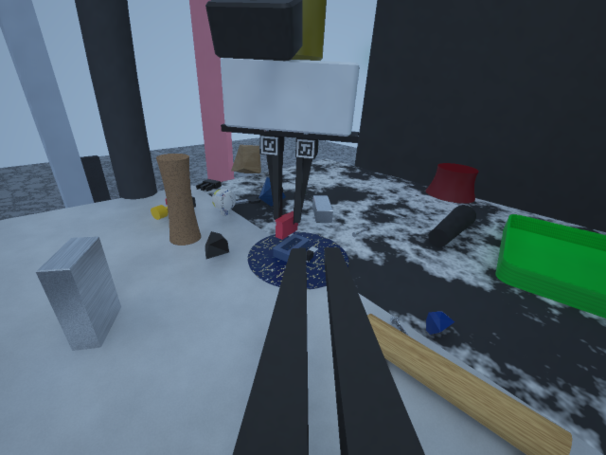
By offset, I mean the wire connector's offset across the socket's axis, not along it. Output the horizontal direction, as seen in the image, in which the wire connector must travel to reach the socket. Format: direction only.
right
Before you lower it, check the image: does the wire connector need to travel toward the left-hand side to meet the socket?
No
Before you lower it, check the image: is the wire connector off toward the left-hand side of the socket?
Yes
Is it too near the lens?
No
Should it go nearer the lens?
Yes
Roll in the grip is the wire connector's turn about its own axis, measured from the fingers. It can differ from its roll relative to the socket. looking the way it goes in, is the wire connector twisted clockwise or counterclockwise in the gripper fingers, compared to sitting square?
clockwise
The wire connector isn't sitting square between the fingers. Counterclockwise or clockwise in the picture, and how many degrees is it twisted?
Clockwise, 23°
